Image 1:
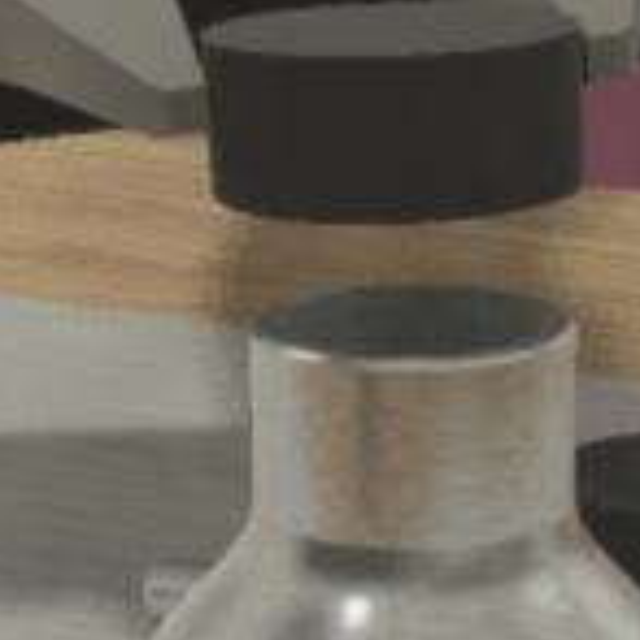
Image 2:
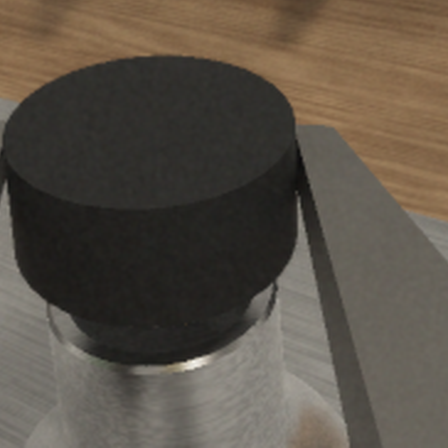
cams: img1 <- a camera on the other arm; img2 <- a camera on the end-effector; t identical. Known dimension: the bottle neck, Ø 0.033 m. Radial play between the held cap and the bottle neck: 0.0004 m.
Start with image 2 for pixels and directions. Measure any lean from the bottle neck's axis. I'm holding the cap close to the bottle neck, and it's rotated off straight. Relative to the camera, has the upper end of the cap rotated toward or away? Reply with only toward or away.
toward

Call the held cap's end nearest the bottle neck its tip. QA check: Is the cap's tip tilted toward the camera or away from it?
The tip is tilted 1.5° away from the camera.

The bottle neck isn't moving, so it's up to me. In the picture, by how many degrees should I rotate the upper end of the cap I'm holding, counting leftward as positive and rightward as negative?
2.2°

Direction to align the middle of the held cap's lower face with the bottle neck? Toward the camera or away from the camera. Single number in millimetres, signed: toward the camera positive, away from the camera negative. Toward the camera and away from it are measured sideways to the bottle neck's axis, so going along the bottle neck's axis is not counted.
-5

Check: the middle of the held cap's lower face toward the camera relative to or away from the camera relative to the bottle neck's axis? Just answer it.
Toward
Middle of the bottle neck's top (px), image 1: (413, 320)
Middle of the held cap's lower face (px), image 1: (400, 187)
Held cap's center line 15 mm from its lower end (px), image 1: (392, 40)
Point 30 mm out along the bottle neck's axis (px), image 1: (411, 25)
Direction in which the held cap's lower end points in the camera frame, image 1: [0.02, 0.95, 0.31]
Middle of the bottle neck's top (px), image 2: (161, 285)
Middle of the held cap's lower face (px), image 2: (156, 229)
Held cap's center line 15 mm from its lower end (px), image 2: (149, 130)
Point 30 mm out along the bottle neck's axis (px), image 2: (140, 94)
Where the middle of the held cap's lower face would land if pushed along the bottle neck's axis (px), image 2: (165, 309)
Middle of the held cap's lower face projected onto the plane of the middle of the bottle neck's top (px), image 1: (401, 307)

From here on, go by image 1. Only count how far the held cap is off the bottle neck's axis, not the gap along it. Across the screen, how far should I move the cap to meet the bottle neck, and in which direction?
1 mm to the right

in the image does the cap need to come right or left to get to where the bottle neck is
right
